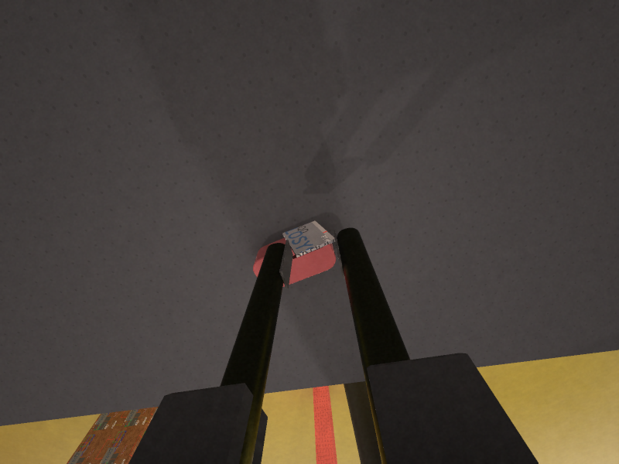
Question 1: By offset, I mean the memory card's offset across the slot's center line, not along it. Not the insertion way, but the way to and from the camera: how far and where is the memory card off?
23.3 mm too close to the camera
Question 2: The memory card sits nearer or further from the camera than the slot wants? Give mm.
Nearer, 23.3 mm.
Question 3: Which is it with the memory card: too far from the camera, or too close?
Too close to the camera, 23.3 mm.
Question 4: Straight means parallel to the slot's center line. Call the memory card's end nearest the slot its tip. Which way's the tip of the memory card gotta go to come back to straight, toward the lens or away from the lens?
Toward
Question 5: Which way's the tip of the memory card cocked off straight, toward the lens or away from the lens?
Away
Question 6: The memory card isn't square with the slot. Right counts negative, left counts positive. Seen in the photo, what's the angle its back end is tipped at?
-17°
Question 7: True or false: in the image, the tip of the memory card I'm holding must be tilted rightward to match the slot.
True
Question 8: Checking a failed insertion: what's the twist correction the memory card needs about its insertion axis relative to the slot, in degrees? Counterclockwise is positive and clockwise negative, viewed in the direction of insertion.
10°
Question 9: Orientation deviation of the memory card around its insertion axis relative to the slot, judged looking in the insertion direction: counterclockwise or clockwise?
clockwise
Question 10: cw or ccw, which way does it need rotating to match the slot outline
ccw
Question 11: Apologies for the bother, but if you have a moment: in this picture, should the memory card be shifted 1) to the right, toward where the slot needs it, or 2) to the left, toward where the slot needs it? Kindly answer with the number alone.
1
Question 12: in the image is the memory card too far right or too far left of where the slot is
too far left
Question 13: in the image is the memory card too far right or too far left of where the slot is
too far left
